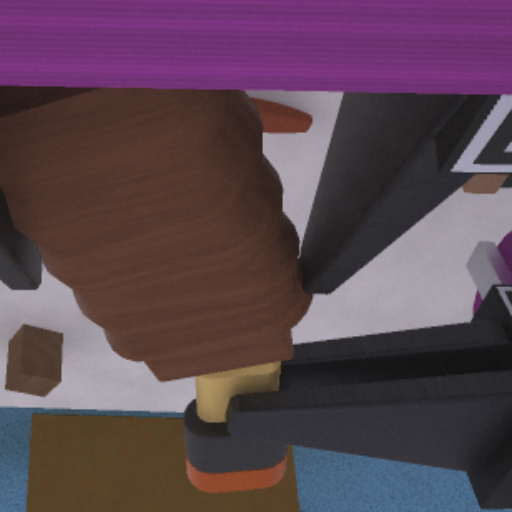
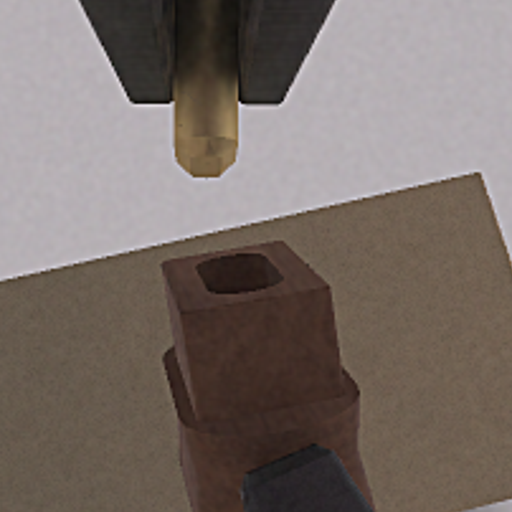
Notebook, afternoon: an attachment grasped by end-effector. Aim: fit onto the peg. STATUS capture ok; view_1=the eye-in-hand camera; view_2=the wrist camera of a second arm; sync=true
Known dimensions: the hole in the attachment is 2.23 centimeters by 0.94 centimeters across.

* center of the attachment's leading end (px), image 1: [222, 337]
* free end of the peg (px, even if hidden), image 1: [237, 358]
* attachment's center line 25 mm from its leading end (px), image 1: [187, 273]
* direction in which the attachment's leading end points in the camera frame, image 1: [0.32, 0.47, 0.82]
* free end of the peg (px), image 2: [205, 167]
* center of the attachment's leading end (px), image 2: [237, 272]
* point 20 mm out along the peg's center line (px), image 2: [204, 330]
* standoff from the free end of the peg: 12.6 mm
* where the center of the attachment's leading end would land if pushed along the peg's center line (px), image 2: [238, 172]
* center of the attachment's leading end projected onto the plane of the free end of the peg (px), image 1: [223, 373]
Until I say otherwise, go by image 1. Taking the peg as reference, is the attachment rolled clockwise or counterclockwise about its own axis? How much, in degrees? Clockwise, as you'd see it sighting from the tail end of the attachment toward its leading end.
5 deg clockwise
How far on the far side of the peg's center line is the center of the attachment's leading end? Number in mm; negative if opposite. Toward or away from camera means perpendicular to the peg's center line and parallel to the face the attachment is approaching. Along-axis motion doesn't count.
-4.6
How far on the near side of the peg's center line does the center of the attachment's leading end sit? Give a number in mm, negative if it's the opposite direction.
4.6
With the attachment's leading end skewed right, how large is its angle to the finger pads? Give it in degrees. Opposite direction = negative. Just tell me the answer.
20
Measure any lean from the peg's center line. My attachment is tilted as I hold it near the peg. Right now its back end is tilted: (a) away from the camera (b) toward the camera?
b
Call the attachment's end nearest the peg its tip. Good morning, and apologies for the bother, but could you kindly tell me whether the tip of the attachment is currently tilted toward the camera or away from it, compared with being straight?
Away
